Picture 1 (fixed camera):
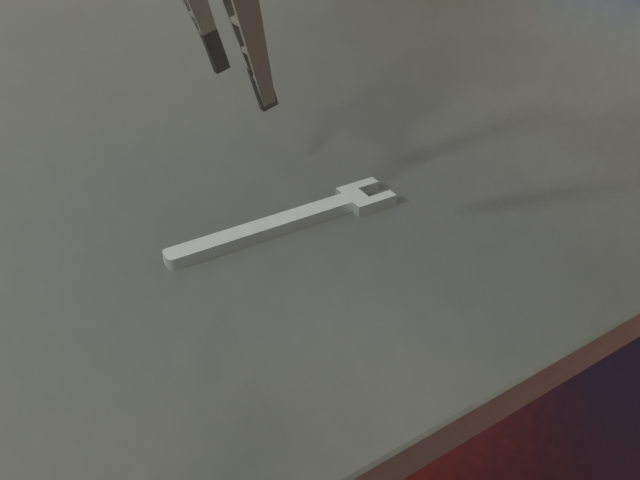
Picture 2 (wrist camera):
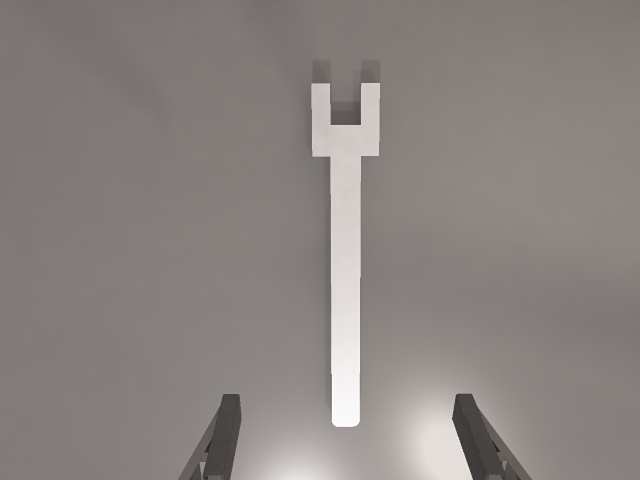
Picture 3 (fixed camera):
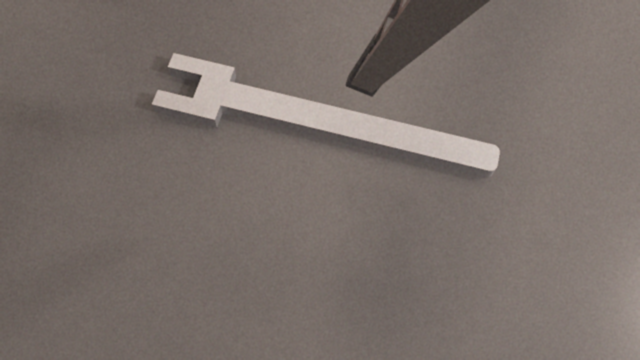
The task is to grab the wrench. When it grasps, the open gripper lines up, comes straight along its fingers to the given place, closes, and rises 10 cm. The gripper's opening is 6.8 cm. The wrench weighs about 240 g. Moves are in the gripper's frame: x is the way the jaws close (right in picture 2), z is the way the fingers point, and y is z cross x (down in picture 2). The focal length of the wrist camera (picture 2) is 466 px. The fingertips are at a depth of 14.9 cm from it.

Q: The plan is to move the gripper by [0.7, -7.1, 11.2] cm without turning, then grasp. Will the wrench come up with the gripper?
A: No
